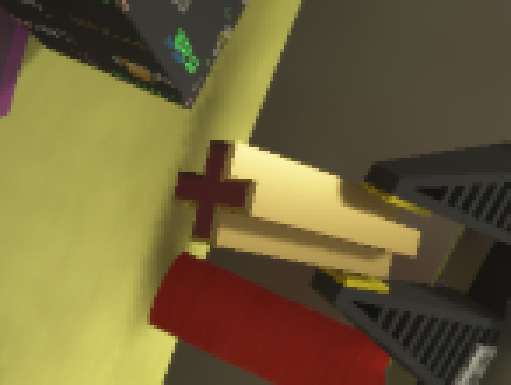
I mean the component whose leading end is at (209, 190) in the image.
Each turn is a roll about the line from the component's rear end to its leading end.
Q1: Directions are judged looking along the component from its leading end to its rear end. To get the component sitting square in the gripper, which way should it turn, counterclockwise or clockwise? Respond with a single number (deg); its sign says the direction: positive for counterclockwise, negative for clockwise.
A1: -19

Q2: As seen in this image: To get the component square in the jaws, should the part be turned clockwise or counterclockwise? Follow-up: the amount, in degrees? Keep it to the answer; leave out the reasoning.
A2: 19 deg clockwise
